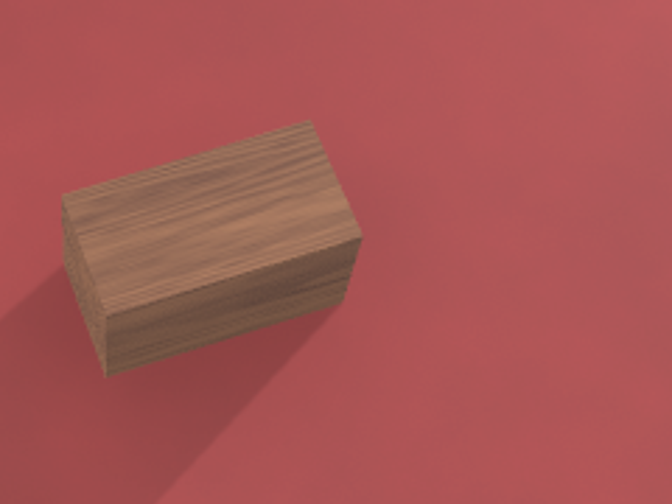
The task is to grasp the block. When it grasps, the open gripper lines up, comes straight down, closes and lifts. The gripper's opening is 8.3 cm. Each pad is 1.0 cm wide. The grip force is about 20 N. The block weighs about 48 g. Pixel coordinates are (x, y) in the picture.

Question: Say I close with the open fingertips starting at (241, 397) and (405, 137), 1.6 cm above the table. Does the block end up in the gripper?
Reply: No
